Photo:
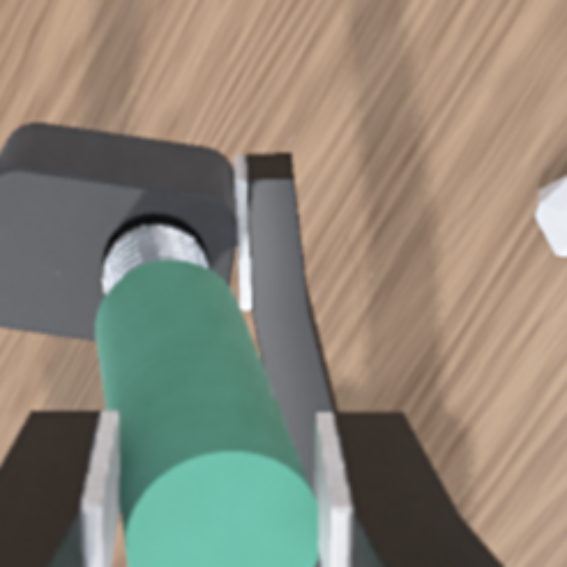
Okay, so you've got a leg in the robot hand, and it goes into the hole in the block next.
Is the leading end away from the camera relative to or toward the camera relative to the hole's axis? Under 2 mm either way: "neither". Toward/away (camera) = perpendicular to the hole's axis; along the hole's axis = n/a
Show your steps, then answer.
Leading end at [154, 271], hole at [155, 262]
Gap along the axis ≈ 3.4 mm
Pushed straight in, it lands at [155, 263]
Its miss has a component of 0.9 px away from the camera
Scale that way ≈ 6.01 px/mm
Offset = 0.9 / 6.01 = 0.1 mm
Final answer: neither

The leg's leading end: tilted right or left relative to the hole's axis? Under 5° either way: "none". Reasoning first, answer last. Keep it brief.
Leading end at [154, 271]
50 mm back along its center line: [193, 419]
If it were straight, that would be at [137, 422]
The difference has a component of 54.8 px right
At about 8.32 px/mm, that's 54.8 / 8.32 = 6.6 mm
Its back end leans asin(6.6 / 50) = 8° that way, so its leading end points left
Final answer: left

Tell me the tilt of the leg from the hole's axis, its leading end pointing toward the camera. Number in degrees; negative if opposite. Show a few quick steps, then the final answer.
Leading end at [154, 271]
50 mm back along its center line: [193, 419]
If it were straight, that would be at [137, 422]
The difference has a component of 7.2 px toward the camera
At about 7.45 px/mm, that's 7.2 / 7.45 = 1.0 mm
Its back end leans asin(1.0 / 50) = 1° that way, so its leading end points away from the camera
Final answer: -1

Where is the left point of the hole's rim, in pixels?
[102, 257]

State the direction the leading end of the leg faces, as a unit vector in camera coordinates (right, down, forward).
[-0.13, -0.34, 0.93]
